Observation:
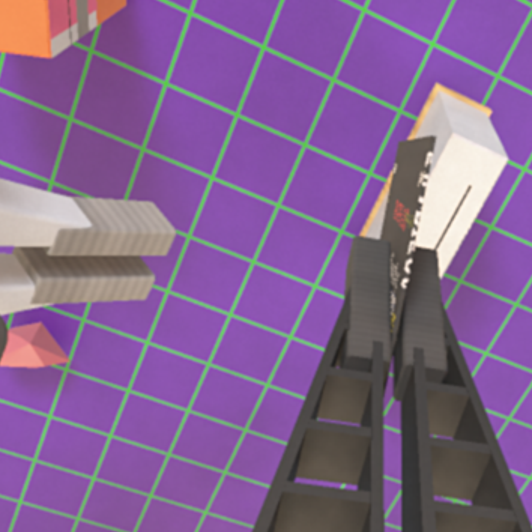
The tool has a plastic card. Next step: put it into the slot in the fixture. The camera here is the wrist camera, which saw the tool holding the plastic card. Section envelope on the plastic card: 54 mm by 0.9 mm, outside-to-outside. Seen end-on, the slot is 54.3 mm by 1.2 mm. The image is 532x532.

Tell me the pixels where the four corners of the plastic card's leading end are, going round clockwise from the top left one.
[397, 146], [400, 147], [366, 325], [363, 324]
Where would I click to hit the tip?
[381, 237]
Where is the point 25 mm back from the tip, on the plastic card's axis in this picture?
[386, 247]
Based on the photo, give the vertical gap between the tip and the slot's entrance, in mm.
39.3
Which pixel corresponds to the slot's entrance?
[432, 254]
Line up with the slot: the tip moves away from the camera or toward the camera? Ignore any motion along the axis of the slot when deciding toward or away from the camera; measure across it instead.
away
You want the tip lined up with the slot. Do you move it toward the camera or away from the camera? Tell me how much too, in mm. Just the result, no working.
26.5 mm away
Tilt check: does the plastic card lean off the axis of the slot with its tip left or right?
left
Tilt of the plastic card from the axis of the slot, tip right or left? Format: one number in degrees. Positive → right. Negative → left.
-4
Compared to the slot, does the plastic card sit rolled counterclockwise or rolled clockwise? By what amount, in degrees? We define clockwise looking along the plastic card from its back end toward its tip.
14 deg counterclockwise
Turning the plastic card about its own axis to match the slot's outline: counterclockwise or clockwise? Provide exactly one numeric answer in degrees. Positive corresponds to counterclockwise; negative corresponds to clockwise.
-14
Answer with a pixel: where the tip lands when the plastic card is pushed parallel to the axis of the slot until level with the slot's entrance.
[378, 187]
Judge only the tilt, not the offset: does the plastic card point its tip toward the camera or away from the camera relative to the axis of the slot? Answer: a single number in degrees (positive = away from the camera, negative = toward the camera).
18
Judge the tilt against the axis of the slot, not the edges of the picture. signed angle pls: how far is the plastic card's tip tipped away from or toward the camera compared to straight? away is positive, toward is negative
+18°
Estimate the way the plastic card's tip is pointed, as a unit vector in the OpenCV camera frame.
[-0.09, -0.19, 0.98]
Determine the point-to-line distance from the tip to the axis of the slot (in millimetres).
30.4
